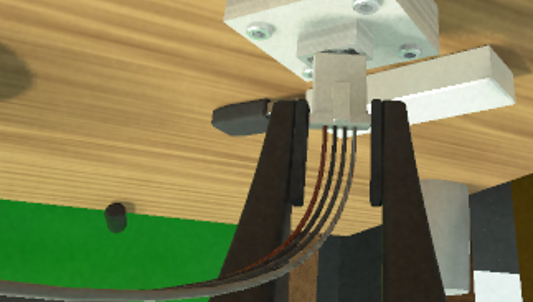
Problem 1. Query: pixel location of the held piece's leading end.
(339, 57)
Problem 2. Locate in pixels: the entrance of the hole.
(334, 58)
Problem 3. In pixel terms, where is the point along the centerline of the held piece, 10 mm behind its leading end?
(339, 101)
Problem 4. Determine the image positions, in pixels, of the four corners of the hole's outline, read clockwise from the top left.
(305, 58), (352, 48), (364, 58), (317, 68)
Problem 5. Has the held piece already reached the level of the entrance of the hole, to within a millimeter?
Yes
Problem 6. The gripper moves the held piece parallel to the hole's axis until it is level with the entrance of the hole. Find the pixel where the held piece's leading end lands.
(339, 55)
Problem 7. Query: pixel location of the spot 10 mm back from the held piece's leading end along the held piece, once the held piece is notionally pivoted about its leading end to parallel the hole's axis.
(337, 100)
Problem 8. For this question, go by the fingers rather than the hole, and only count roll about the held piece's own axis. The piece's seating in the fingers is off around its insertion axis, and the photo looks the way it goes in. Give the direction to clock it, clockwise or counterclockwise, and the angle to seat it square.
counterclockwise, 11°
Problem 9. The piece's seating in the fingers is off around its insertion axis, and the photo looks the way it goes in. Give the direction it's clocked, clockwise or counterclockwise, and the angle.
clockwise, 11°
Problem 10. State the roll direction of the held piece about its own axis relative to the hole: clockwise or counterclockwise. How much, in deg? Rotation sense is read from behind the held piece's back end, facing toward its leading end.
Clockwise, 35°
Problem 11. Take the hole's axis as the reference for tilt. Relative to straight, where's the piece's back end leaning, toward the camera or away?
It's leaning away from the camera.
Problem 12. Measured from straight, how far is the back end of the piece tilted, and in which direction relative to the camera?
4°, away from the camera
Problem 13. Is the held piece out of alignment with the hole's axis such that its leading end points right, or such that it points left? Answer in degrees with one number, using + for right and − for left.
-3
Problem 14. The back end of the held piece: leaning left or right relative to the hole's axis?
Right
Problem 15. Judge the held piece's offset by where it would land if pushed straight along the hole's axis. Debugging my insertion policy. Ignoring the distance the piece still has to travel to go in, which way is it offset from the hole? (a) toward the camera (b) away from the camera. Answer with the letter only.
a
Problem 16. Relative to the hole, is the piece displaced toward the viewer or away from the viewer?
Toward the viewer
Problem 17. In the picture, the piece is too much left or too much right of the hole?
Too much right
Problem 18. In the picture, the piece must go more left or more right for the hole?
More left
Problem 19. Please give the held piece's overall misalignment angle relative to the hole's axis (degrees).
5°
